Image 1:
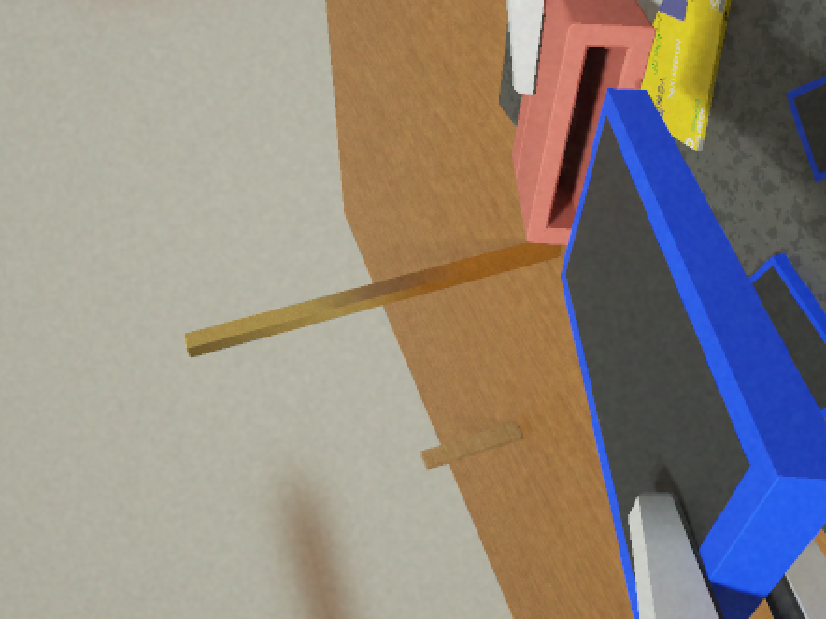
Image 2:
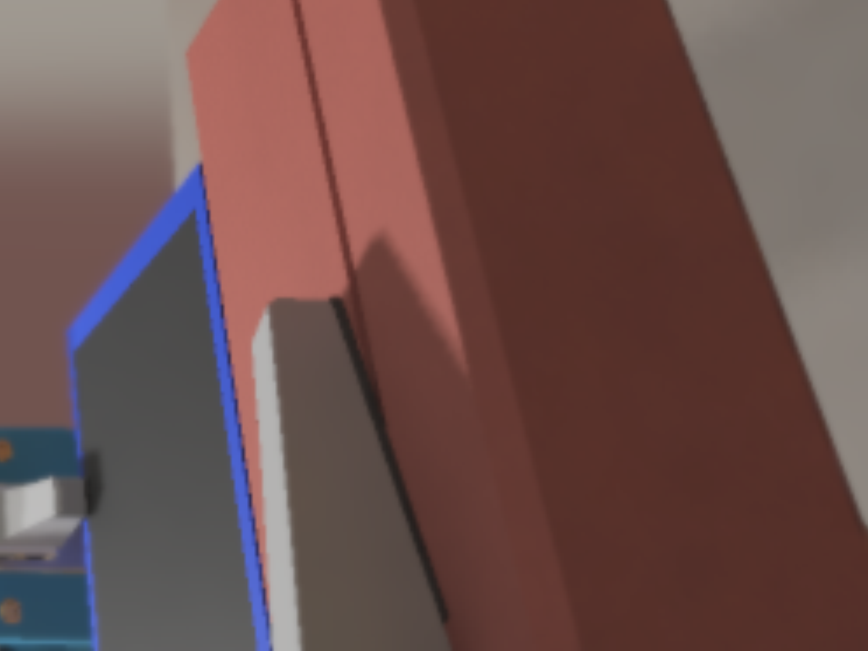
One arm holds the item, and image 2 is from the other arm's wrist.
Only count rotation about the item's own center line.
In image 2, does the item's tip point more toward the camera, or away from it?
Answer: Toward
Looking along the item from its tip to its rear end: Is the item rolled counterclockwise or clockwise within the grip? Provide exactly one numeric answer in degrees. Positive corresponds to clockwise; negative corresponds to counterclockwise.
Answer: 0.0
